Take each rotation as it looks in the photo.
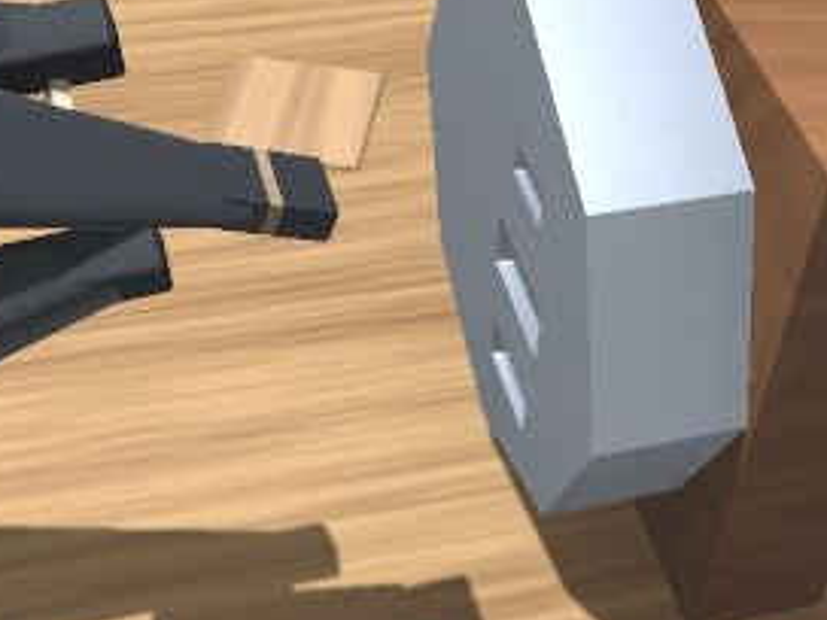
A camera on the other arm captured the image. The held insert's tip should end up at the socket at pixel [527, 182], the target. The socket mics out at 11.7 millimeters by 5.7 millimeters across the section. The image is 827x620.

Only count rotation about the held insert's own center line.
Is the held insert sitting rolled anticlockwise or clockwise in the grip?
Anticlockwise

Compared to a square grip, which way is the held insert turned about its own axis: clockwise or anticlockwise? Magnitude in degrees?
29° anticlockwise
